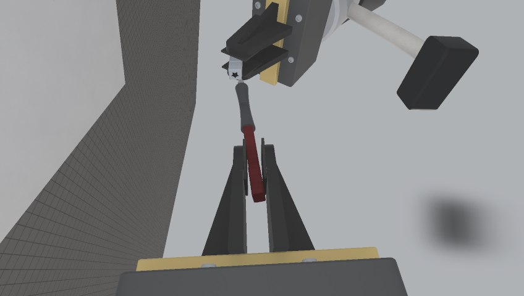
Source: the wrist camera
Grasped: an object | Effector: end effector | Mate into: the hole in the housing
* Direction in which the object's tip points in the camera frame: [-0.15, -0.82, 0.56]
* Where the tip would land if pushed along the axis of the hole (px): (240, 77)
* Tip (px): (240, 81)
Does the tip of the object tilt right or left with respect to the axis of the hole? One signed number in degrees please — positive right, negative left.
-8.5
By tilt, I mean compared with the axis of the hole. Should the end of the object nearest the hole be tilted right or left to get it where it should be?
right
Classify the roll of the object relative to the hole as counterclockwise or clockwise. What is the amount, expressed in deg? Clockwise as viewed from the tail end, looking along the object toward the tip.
Hard to tell from this view: somewhere between 21.0° clockwise and 25.0° counterclockwise. A closer look or another angle would help.
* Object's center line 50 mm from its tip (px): (250, 142)
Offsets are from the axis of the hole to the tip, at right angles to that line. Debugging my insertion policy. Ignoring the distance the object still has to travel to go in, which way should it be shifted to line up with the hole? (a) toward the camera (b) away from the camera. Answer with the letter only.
a
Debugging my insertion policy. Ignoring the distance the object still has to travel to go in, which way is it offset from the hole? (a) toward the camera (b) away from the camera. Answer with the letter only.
b
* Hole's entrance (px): (235, 74)
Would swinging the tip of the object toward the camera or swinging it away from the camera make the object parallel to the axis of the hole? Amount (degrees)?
Toward, 1.2°
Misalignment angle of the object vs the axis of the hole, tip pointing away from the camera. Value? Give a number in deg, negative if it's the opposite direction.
1.2
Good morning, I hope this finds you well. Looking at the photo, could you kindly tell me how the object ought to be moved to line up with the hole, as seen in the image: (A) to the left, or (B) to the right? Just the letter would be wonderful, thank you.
A
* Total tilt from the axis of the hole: 8.6°
